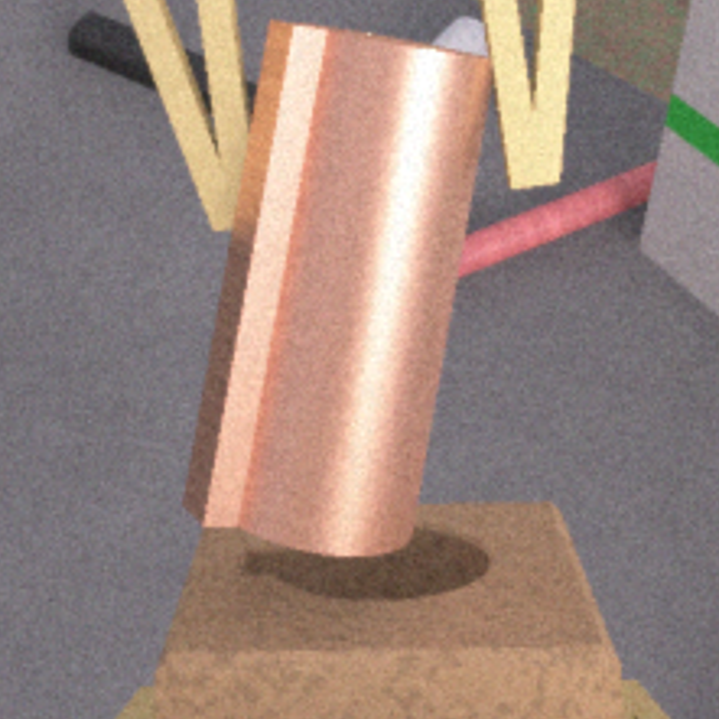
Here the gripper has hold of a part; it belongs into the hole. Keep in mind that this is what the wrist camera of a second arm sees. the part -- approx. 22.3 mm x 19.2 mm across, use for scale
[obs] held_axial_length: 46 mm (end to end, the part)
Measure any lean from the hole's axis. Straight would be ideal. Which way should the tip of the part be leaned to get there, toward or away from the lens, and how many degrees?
Toward the lens, 2°

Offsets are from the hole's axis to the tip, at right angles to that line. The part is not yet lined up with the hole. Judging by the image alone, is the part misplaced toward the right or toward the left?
Toward the left

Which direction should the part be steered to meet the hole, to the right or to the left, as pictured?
It should be steered to the right.

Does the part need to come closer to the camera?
No.

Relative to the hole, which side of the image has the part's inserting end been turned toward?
Left

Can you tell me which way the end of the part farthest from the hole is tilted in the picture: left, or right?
Right

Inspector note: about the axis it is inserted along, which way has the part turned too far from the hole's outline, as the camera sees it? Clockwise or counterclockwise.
counterclockwise

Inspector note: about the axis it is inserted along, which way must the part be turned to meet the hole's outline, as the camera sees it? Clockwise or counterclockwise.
clockwise
